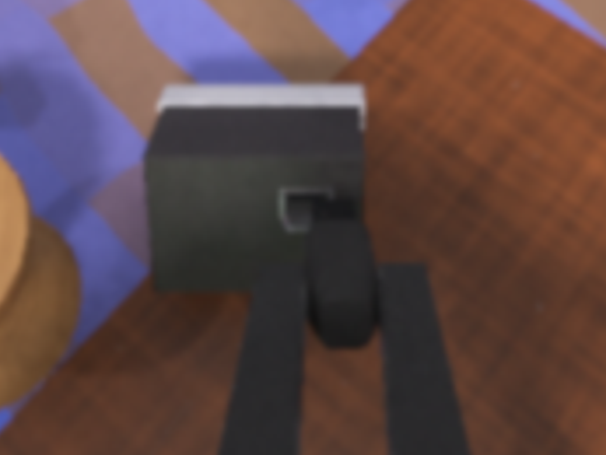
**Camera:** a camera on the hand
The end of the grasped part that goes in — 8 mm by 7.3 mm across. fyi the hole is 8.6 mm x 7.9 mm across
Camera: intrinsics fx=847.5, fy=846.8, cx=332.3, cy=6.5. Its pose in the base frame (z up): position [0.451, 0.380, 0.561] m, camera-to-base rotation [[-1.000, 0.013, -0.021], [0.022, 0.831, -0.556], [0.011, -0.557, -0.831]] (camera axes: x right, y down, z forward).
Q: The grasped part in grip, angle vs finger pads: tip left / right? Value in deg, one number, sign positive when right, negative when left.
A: -3.8

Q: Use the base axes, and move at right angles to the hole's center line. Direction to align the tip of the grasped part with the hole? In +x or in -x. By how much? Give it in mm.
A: 5.1 mm +x

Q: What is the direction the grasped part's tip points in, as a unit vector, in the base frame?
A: [0.04, -0.75, -0.66]

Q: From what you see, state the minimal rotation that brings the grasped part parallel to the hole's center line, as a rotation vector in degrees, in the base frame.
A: [-4, 2, -2]

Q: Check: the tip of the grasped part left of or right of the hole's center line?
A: right

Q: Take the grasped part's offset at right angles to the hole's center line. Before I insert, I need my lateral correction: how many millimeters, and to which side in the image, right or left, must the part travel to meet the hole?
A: 5.1 mm, left

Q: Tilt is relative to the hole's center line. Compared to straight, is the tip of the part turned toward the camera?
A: No

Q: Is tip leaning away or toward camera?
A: away

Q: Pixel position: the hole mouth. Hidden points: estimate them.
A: [305, 209]

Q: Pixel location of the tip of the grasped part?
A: [332, 216]

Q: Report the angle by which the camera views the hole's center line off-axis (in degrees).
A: 32.9

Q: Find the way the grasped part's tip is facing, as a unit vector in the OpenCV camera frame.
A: [-0.06, -0.26, 0.96]

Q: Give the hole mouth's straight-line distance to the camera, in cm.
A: 16.4 cm

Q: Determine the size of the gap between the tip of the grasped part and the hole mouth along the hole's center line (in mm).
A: 2.3

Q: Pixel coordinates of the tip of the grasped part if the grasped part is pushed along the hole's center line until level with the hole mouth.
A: [332, 209]
